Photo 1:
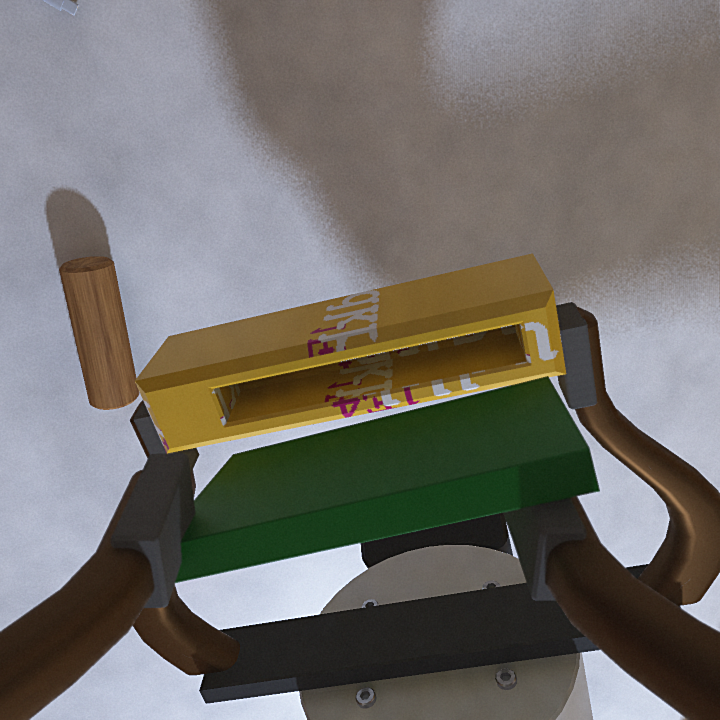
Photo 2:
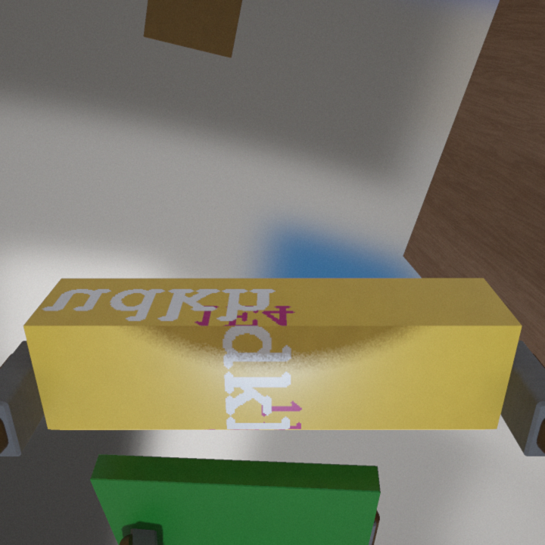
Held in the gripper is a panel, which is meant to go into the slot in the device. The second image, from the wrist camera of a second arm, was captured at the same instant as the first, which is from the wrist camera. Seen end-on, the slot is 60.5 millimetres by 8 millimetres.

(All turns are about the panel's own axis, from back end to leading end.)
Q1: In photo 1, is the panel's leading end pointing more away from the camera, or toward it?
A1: Away
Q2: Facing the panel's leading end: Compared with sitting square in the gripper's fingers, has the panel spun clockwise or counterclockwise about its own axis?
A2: Clockwise
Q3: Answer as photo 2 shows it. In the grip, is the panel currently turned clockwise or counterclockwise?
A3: Clockwise
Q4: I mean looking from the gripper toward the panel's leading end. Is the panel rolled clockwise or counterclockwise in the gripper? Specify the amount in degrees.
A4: Counterclockwise, 16°
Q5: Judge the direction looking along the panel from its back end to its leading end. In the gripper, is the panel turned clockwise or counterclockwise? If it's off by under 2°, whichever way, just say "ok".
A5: Counterclockwise
